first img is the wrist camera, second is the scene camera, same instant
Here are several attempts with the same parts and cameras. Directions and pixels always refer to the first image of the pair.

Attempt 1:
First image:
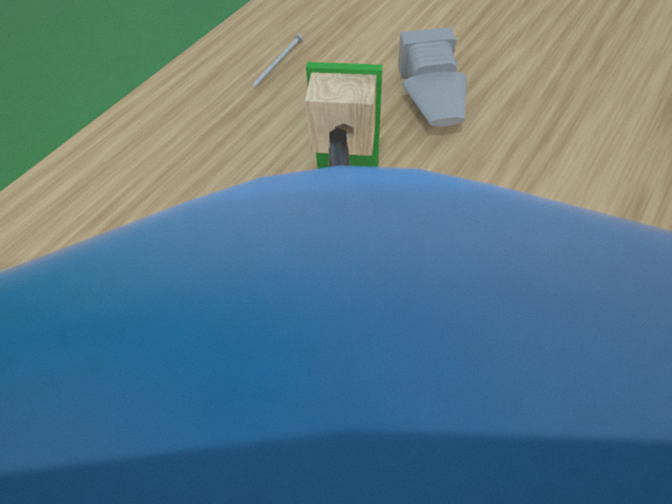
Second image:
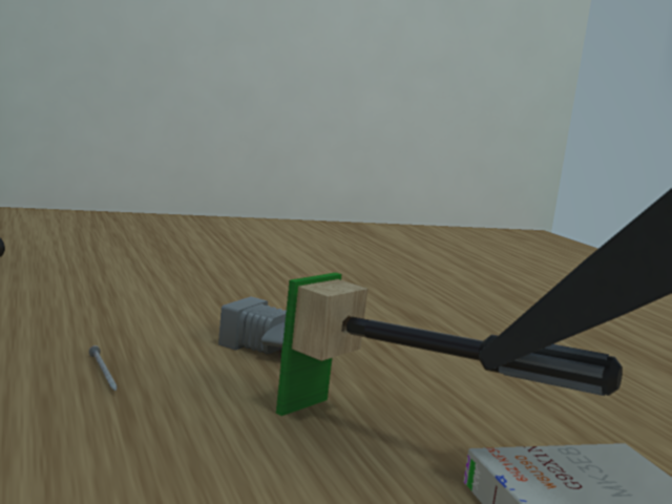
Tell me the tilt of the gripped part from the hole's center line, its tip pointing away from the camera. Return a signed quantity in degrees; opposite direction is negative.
6
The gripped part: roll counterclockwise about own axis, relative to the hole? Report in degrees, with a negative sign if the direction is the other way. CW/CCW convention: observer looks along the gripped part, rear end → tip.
0
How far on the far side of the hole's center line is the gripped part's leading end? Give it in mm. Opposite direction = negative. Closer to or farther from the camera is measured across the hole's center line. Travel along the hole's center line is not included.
-1
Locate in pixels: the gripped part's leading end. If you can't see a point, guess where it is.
(337,134)
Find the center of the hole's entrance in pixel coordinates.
(344,131)
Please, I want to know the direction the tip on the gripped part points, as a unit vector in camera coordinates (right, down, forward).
[-0.03, -0.80, 0.60]
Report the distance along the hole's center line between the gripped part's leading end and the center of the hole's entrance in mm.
3 mm

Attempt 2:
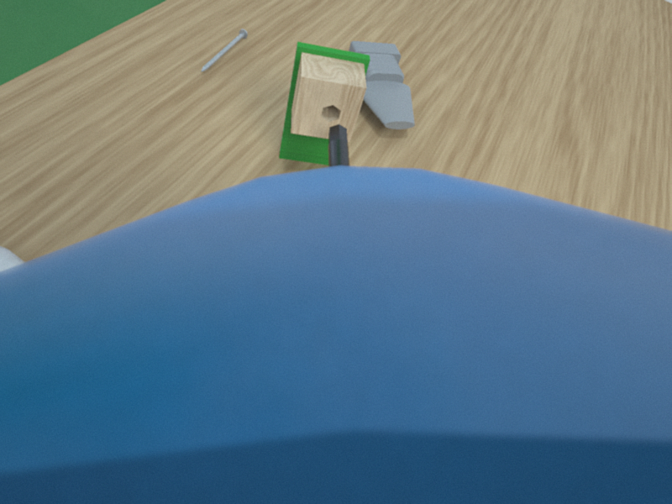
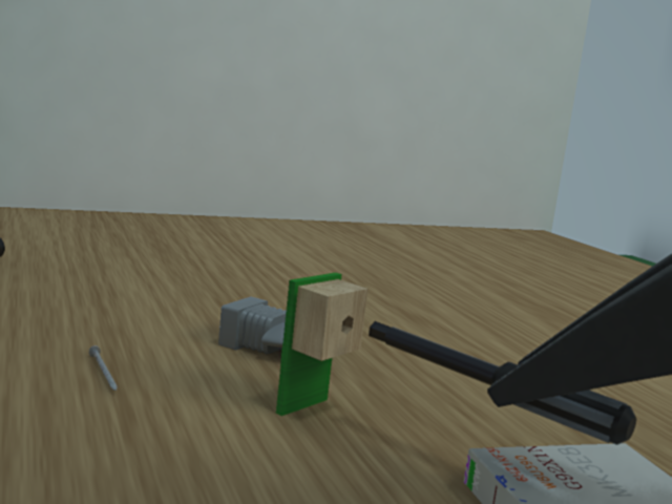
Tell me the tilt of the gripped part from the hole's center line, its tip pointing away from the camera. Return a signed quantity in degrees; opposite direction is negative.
-2
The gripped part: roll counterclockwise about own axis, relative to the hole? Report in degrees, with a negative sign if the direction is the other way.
4
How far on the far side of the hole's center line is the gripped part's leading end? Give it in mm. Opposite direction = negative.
-1
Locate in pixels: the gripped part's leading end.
(337,130)
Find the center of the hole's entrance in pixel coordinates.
(330,113)
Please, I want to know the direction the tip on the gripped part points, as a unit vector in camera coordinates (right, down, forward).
[-0.03, -0.82, 0.58]
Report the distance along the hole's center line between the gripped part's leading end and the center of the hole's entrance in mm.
13 mm

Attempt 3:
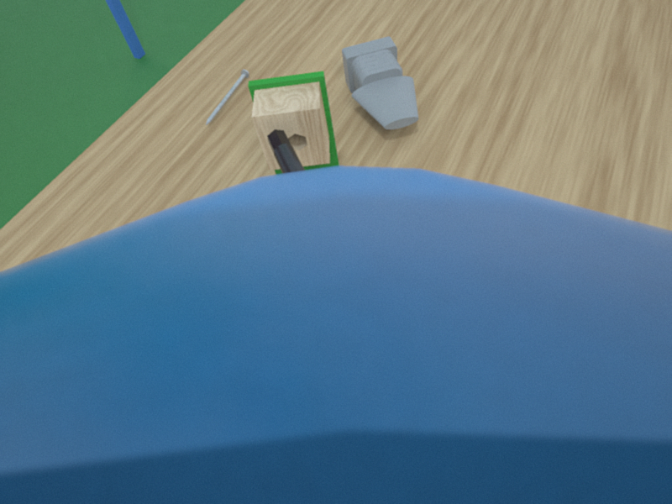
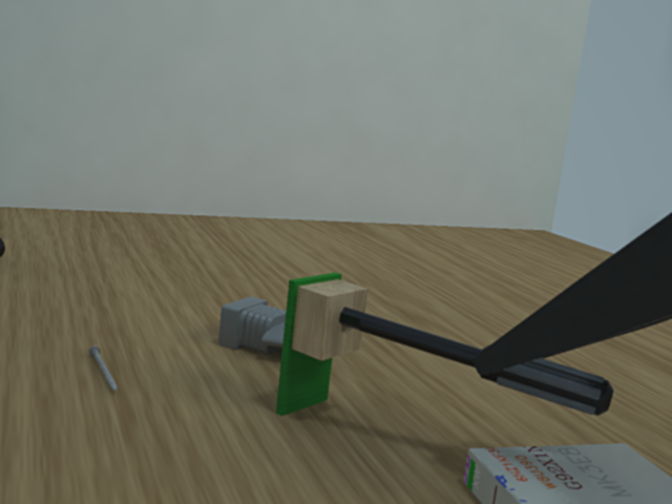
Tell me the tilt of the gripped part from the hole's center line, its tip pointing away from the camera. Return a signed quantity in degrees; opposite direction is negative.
-1
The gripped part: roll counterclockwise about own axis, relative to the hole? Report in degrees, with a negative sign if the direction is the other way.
-3
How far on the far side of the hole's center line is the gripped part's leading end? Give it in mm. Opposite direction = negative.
-4
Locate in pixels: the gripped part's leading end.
(275,136)
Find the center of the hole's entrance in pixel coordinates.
(297,142)
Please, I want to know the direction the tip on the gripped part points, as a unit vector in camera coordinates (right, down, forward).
[-0.39, -0.77, 0.51]
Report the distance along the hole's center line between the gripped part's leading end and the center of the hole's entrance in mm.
2 mm

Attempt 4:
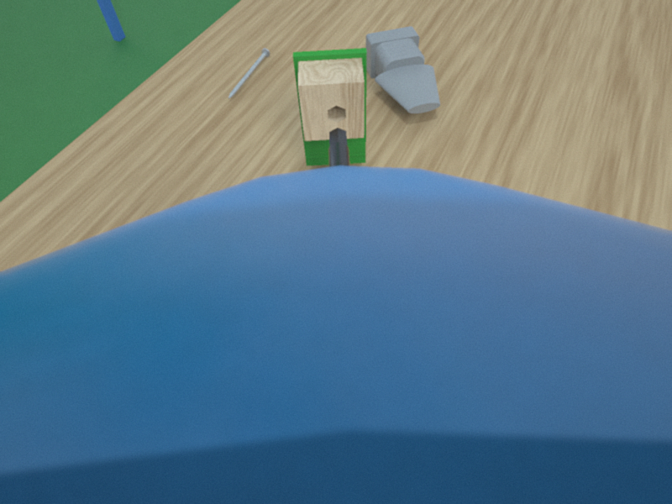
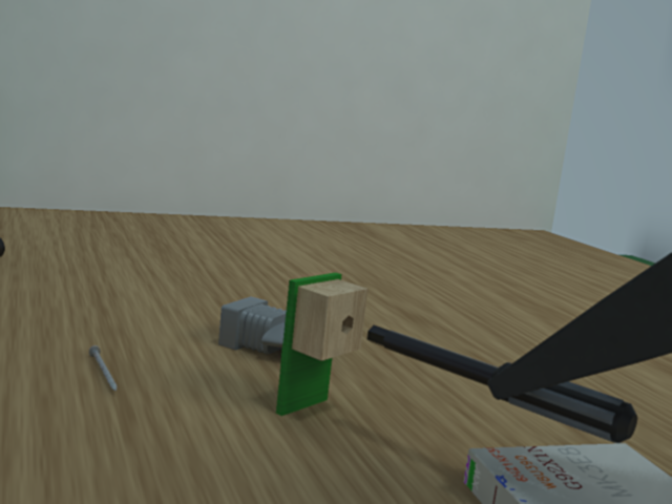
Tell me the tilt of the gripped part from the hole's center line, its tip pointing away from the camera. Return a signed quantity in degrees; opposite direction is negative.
0
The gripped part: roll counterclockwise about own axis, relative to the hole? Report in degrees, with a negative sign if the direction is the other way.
0
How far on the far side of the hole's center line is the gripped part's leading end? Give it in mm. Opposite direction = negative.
0
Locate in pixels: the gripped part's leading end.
(337,134)
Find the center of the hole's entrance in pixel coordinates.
(336,114)
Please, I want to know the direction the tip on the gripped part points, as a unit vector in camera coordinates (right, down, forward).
[-0.03, -0.80, 0.60]
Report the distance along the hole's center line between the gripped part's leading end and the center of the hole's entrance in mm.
14 mm
